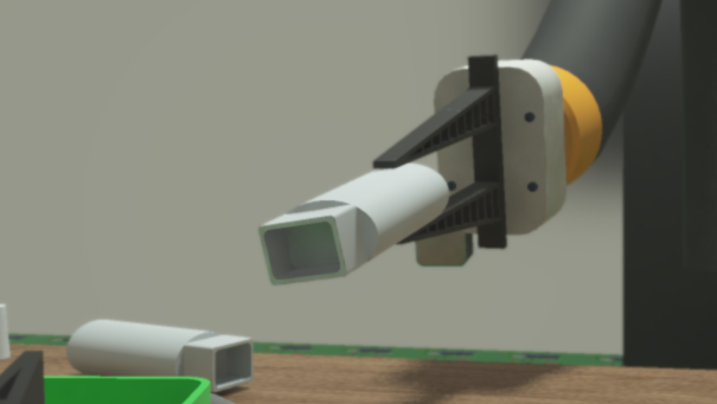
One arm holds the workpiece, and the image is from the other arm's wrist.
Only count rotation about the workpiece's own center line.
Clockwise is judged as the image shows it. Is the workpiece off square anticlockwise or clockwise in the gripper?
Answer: anticlockwise

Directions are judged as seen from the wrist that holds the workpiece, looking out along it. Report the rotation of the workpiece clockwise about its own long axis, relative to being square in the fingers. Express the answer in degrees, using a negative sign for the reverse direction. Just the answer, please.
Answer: 9
